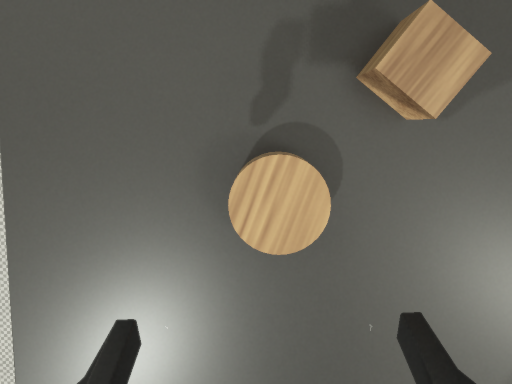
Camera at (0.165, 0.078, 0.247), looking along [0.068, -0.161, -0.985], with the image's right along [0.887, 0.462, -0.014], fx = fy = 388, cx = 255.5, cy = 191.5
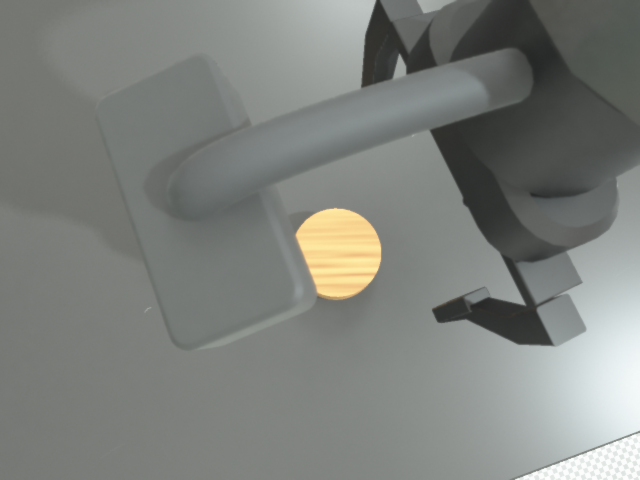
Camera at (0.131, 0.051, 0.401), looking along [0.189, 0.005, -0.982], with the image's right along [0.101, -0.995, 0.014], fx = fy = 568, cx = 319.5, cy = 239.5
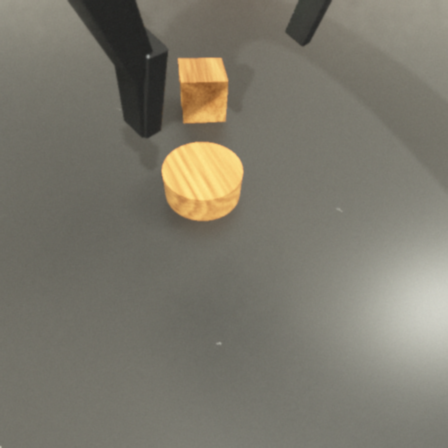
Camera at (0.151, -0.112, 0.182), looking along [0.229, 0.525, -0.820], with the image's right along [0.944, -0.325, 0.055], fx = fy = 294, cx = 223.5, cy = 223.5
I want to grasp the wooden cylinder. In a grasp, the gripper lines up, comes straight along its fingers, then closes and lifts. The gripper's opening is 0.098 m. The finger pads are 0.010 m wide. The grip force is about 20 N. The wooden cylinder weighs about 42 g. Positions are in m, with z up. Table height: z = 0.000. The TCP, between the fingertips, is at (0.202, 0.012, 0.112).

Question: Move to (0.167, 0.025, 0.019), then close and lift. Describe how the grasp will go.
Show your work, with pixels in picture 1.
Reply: Open fingertips: (143, 208) and (305, 203)
Their height above the table: 0.019 m
Way in: a finger hits the wooden cylinder at (318, 218).
Answer: A finger hits the wooden cylinder on the way in.

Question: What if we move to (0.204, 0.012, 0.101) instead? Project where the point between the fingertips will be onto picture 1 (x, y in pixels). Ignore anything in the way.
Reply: (270, 316)

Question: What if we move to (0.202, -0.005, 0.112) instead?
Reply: (248, 364)

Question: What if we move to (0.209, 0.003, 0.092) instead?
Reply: (270, 327)

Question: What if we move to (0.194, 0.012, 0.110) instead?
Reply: (247, 316)

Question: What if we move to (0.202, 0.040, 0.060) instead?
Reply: (292, 227)

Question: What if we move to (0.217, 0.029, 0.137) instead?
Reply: (336, 346)
